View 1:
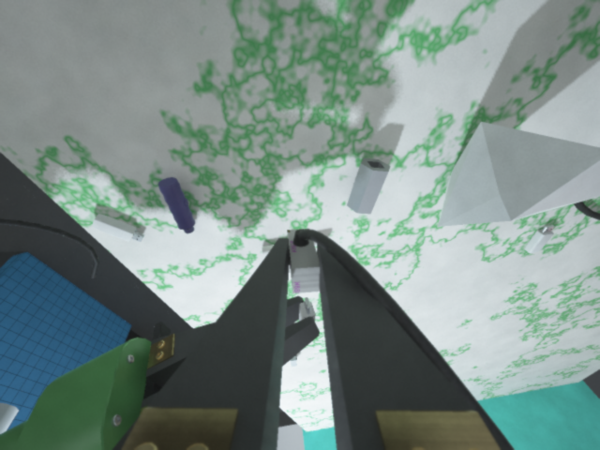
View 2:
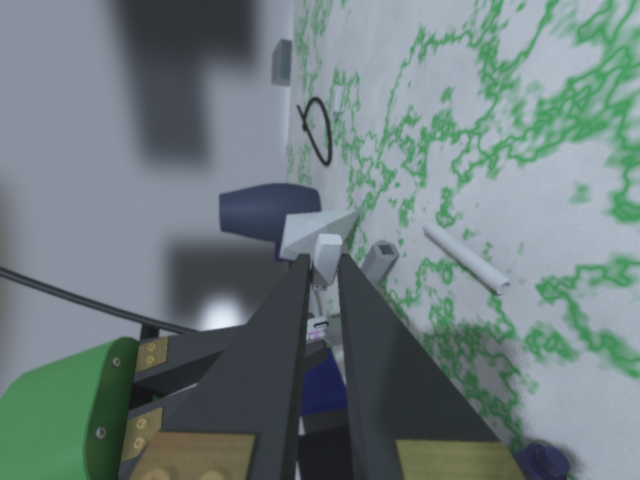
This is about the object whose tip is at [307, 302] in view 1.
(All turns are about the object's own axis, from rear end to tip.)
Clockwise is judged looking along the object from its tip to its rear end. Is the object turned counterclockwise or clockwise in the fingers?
clockwise

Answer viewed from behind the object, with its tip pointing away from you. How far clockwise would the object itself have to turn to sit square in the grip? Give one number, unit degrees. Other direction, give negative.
6
